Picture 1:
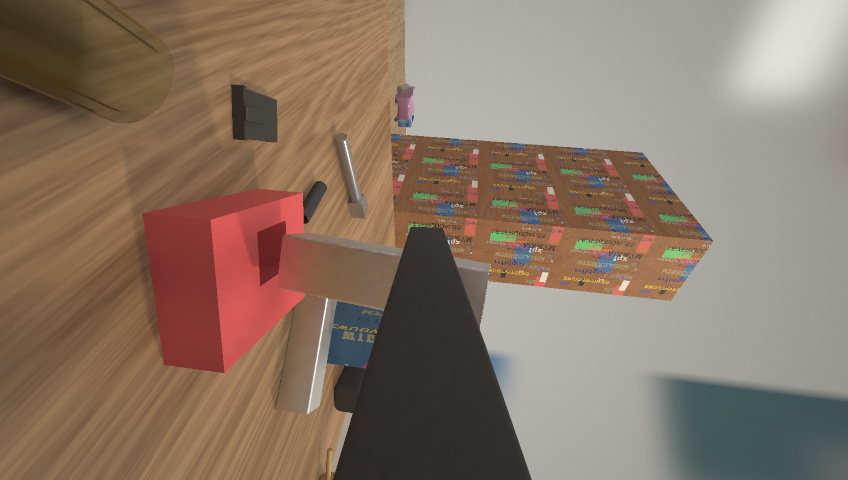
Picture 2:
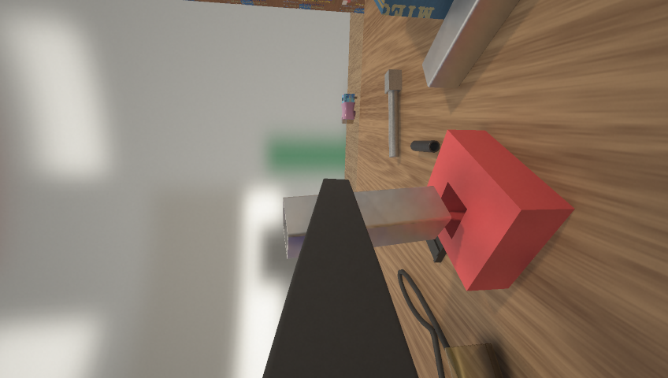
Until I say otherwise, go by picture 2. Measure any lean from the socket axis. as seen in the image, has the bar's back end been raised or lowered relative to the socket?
it's been lowered.
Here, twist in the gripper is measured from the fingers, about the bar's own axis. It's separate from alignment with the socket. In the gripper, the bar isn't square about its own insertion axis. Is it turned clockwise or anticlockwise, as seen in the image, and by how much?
clockwise, 23°
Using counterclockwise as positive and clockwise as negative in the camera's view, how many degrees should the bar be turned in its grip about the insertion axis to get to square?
+23°
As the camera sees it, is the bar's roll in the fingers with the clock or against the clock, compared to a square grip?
with the clock
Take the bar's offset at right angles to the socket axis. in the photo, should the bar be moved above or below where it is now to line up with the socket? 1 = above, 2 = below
1
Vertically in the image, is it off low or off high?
Low
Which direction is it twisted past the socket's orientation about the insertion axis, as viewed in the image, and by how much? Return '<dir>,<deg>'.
clockwise,11
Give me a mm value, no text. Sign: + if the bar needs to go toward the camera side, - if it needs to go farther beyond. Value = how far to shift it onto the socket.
-2.7
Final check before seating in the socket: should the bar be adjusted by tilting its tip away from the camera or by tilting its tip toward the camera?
It should be adjusted by tilting its tip 7° toward the camera.
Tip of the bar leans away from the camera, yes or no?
Yes
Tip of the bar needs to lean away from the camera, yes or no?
No
